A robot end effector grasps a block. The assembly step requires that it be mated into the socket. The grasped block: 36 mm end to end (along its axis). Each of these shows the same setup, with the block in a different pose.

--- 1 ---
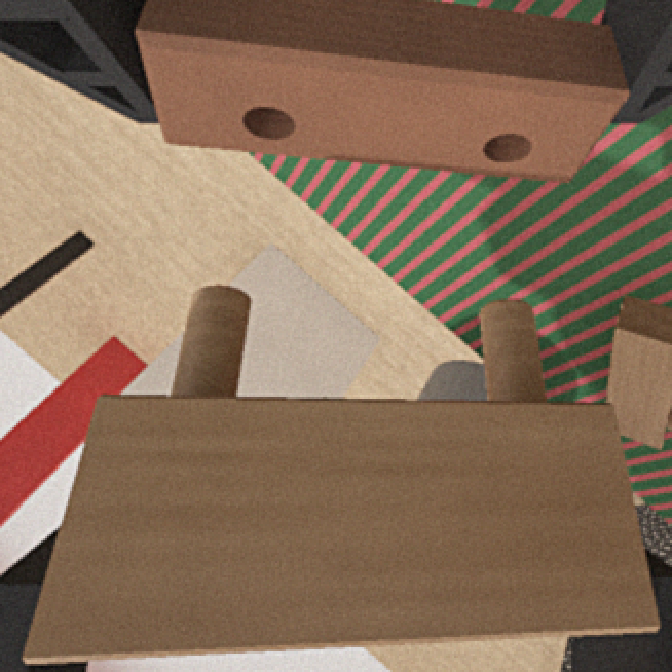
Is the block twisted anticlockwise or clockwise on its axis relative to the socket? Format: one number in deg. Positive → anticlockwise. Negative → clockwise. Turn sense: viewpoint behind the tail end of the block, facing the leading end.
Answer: 0

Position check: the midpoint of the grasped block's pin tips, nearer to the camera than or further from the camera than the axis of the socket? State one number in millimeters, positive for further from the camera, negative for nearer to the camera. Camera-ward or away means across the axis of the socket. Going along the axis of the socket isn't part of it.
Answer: 2

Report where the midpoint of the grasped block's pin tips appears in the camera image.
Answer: (370, 301)

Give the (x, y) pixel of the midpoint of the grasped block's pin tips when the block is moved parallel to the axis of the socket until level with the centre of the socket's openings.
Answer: (377, 145)

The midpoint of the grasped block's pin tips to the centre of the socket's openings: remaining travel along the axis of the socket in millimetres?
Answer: 27 mm

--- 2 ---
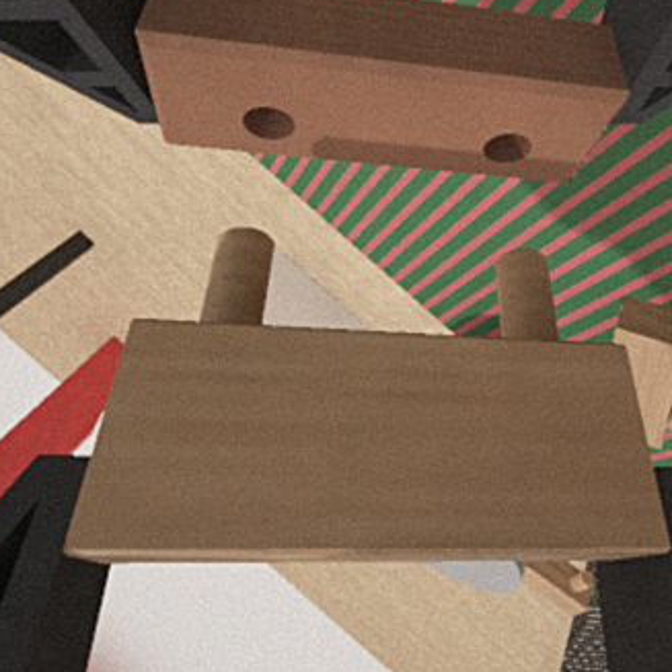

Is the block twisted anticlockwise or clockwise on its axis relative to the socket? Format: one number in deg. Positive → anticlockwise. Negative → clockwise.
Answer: 0

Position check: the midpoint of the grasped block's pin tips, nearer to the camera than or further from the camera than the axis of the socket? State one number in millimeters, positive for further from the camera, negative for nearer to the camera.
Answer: 0

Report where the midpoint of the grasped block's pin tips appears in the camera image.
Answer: (389, 248)

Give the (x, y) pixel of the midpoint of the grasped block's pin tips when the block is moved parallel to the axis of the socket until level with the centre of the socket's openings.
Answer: (392, 136)

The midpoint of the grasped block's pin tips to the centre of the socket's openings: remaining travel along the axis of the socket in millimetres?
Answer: 20 mm

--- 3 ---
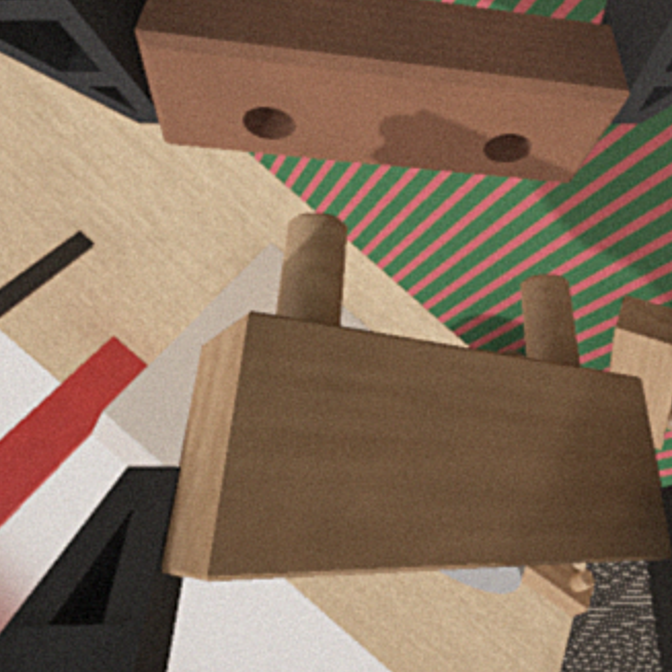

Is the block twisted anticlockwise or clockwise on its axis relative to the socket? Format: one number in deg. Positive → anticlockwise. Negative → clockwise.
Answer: -23

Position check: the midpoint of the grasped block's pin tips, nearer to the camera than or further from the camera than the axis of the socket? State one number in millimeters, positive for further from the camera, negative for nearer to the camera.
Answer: 1

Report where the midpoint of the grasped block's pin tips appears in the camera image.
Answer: (443, 255)

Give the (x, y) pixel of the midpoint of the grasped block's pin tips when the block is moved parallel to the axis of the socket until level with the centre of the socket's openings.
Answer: (439, 139)

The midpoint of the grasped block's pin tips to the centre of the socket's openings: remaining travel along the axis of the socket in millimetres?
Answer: 21 mm

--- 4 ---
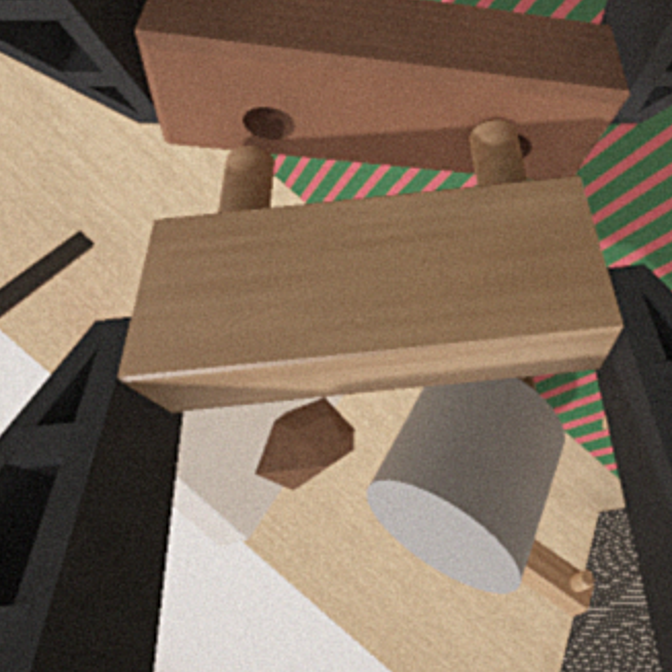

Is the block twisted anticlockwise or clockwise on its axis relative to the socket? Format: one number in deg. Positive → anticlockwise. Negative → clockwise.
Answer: 14

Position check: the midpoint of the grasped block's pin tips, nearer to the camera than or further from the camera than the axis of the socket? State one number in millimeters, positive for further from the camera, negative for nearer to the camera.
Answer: 0

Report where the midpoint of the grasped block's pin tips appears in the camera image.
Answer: (371, 145)

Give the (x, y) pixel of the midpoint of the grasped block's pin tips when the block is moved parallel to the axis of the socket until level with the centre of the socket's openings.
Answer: (372, 137)

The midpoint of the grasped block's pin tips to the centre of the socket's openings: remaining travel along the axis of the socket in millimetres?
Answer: 2 mm

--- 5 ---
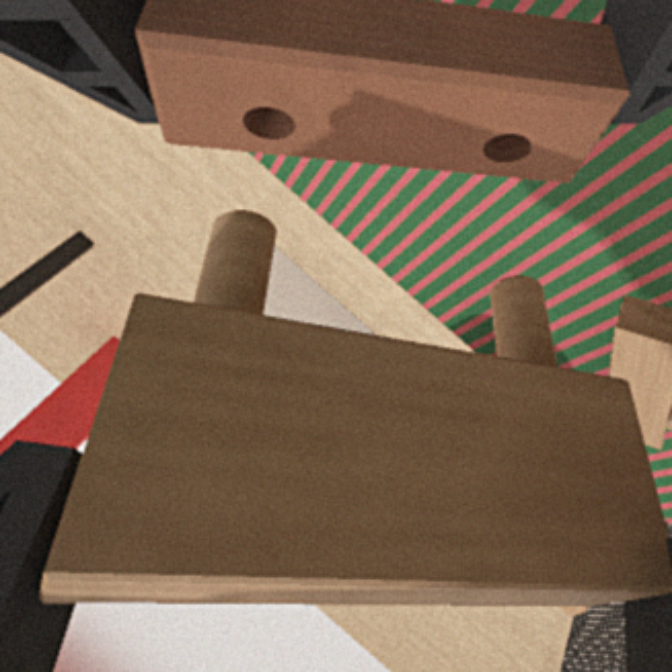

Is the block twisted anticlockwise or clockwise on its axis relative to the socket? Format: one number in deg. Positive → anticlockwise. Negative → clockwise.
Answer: -16

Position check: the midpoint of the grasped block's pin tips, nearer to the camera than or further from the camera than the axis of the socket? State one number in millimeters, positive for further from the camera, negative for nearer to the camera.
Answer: -4

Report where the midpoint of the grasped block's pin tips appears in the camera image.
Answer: (392, 258)

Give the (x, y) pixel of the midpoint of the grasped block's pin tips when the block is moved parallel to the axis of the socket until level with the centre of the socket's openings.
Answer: (395, 121)

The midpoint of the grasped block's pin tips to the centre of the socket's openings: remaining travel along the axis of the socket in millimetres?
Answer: 24 mm

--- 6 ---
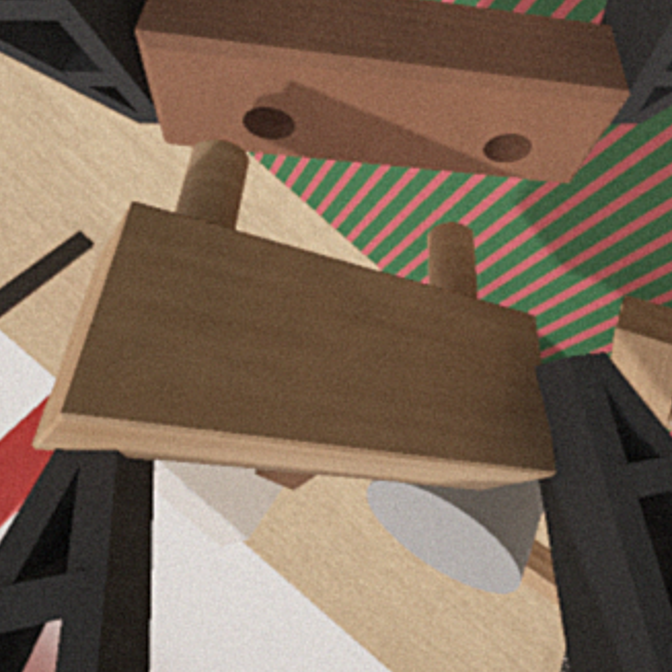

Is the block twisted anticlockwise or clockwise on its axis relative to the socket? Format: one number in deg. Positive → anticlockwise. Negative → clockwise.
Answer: -25

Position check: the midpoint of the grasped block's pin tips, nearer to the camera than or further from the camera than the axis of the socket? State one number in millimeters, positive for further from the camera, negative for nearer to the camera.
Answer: 1

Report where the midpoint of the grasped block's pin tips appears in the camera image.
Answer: (347, 196)

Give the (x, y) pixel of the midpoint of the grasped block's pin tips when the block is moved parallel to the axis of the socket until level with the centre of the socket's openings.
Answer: (352, 137)

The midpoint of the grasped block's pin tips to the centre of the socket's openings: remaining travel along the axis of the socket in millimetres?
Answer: 11 mm

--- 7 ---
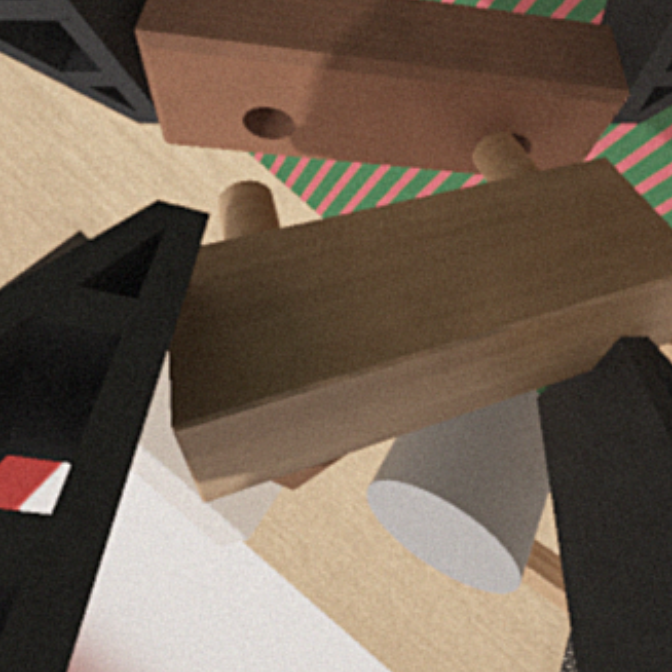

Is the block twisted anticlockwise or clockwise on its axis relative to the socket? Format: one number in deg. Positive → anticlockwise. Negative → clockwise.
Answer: 5

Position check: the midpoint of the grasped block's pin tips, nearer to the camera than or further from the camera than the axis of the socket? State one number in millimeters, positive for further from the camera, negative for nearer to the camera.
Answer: -1

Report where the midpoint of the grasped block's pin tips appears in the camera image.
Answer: (377, 171)

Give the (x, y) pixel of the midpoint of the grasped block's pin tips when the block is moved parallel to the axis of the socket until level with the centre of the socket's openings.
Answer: (379, 130)

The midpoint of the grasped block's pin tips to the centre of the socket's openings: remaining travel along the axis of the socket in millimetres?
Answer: 8 mm

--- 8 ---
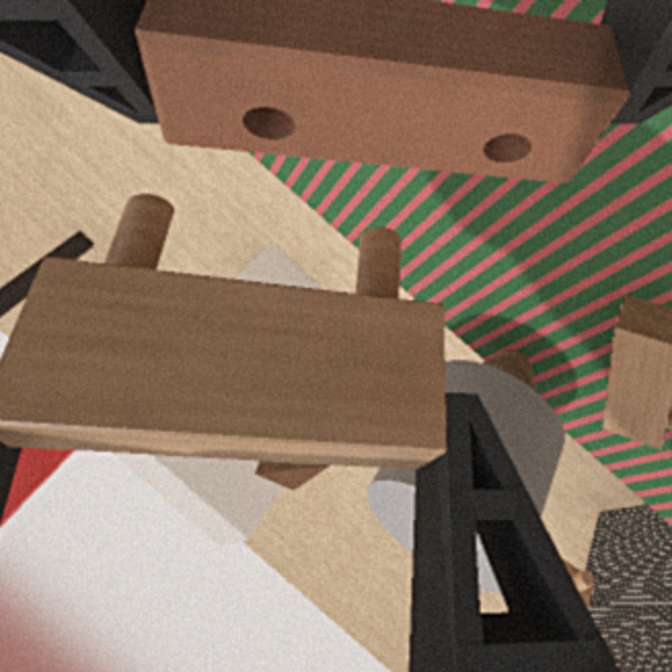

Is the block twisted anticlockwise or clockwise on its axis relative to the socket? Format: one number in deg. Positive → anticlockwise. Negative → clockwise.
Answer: -5

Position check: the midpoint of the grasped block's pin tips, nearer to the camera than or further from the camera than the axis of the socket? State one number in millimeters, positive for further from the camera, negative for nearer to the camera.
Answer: 18

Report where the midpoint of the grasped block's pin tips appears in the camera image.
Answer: (271, 220)

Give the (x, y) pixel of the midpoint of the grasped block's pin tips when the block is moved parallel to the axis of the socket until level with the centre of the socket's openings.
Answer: (276, 185)

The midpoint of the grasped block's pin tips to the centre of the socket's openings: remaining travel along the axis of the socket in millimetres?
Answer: 7 mm
